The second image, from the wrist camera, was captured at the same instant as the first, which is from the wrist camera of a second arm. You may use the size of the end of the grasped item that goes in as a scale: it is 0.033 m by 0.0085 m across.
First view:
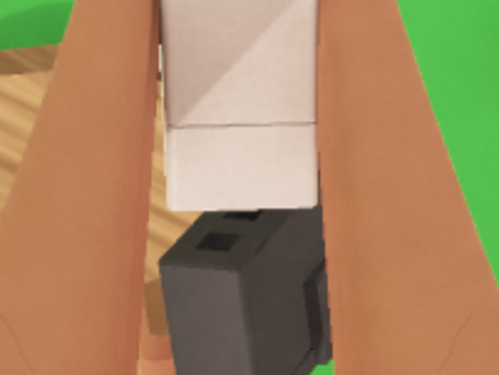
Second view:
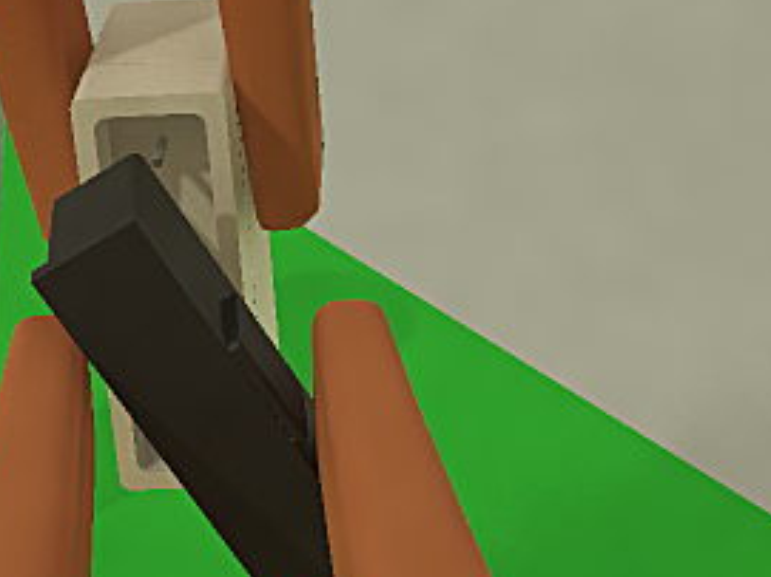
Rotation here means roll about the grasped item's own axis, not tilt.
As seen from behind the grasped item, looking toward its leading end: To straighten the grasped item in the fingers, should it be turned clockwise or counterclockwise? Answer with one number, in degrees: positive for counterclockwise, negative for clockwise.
-30

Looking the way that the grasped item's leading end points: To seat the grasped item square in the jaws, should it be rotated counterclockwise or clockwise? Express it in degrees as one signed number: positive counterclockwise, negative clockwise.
-30

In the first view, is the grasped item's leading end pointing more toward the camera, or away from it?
toward

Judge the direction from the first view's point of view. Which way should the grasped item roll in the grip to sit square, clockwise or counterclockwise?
counterclockwise
